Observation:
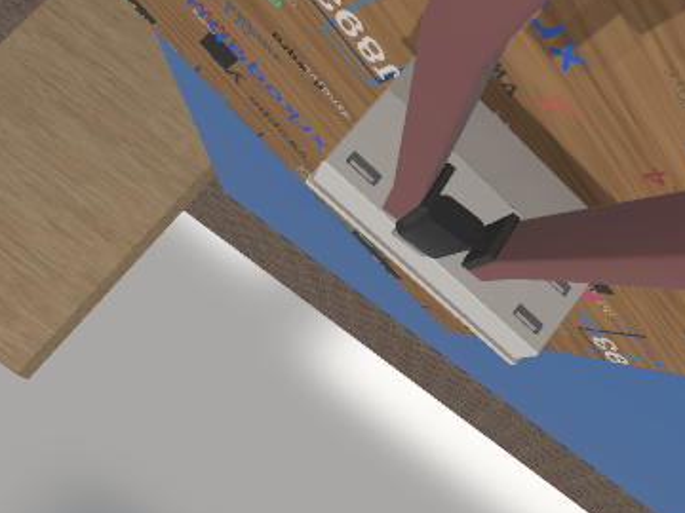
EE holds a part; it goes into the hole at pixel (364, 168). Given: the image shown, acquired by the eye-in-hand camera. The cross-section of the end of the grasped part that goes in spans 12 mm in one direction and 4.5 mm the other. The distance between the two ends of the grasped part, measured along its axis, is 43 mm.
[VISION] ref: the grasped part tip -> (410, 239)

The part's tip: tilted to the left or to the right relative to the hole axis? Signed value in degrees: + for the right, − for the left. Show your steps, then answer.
Tip at (410, 239)
30 mm back along its center line: (441, 227)
If it were straight, that would be at (442, 215)
The difference has a component of 1.2 px to the left
At about 3.65 px/mm, that's 1.2 / 3.65 = 0.3 mm
Its back end leans asin(0.3 / 30) = 1° that way, so its tip points to the right
Answer: 1
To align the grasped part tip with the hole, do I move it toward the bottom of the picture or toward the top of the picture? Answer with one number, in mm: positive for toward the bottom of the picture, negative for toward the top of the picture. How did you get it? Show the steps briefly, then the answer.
Tip at (410, 239), hole at (364, 168)
Gap along the axis ≈ 32.6 mm
Pushed straight in, it lands at (384, 259)
Its miss has a component of 89.1 px toward the bottom of the picture
Scale that way ≈ 2.93 px/mm
Offset = 89.1 / 2.93 = 30.4 mm
Answer: -30.4
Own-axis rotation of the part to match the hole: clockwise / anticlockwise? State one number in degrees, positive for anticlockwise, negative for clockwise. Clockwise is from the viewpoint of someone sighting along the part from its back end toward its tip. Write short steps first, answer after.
Across its tip, its midline runs from (394, 227) to (426, 251)
Matched to the hole, that would run from (395, 225) to (425, 253)
So it's rolled about 7° anticlockwise
Answer: -7
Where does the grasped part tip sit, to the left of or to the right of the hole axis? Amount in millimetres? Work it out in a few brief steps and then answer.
Tip at (410, 239), hole at (364, 168)
Gap along the axis ≈ 32.6 mm
Pushed straight in, it lands at (384, 259)
Its miss has a component of 20.3 px to the right
Scale that way ≈ 2.88 px/mm
Offset = 20.3 / 2.88 = 7.0 mm
Answer: right, 7.0 mm
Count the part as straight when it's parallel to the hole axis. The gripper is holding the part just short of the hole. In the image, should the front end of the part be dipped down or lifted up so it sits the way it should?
down
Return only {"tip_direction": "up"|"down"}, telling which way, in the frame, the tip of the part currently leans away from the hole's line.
{"tip_direction": "up"}
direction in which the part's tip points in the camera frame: [-0.32, -0.10, 0.94]
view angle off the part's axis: 17 deg
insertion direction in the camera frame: [-0.33, 0.00, 0.94]
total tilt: 6 deg
